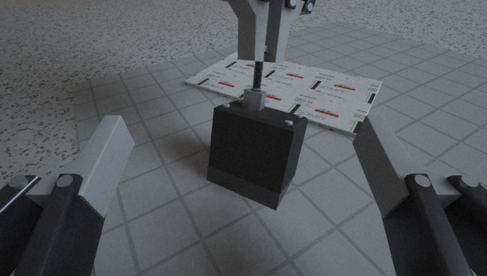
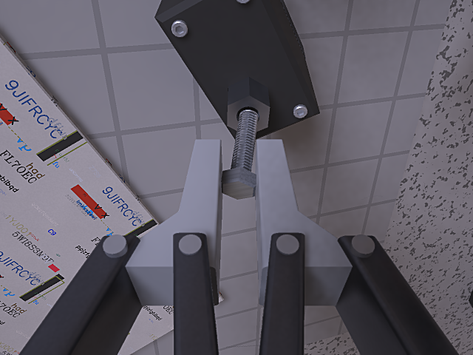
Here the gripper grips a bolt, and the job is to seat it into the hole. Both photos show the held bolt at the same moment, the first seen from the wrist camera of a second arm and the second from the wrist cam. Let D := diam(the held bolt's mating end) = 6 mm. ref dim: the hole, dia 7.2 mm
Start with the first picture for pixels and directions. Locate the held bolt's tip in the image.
(256, 89)
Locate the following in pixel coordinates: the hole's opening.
(255, 90)
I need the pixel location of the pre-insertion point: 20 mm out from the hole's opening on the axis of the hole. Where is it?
(260, 58)
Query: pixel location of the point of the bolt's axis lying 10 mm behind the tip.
(258, 73)
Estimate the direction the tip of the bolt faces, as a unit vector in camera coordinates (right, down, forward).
[-0.11, 0.99, 0.12]
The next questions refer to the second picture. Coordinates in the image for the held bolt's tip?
(248, 115)
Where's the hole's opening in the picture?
(248, 116)
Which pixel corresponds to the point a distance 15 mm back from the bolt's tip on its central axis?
(243, 154)
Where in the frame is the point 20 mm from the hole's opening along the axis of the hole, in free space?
(249, 158)
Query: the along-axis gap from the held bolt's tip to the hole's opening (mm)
0.9
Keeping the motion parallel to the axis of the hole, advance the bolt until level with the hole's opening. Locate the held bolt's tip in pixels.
(248, 114)
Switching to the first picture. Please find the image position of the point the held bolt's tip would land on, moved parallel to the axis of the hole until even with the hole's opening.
(256, 90)
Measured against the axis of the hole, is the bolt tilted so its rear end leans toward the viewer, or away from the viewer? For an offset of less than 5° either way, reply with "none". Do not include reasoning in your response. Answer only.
Away
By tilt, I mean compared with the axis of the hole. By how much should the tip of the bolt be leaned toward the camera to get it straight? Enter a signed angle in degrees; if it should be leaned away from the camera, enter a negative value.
-14.9°
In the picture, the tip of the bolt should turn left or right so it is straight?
left
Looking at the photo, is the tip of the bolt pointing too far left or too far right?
It's pointing too far right.
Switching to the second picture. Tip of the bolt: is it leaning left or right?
Right.
